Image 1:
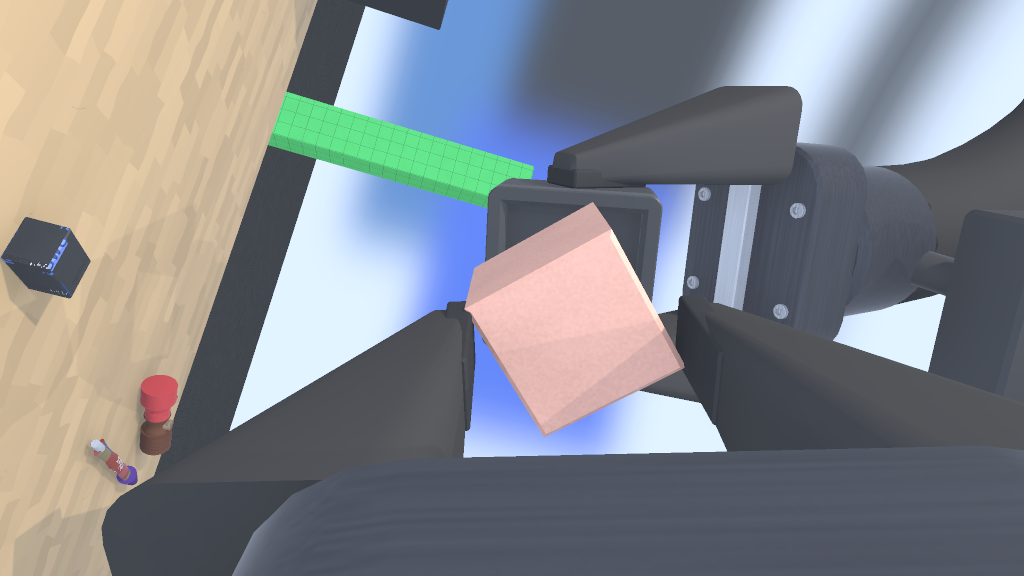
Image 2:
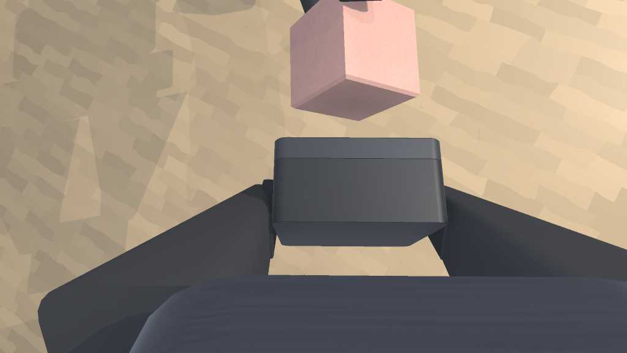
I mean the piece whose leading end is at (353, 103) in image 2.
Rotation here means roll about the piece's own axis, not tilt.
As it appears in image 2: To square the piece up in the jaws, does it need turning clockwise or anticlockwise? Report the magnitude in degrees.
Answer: Anticlockwise, 28°

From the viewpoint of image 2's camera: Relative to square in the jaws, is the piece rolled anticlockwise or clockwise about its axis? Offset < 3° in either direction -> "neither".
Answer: Clockwise

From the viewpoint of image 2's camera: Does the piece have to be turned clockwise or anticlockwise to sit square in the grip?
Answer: Anticlockwise

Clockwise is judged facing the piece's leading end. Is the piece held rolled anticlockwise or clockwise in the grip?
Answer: Clockwise
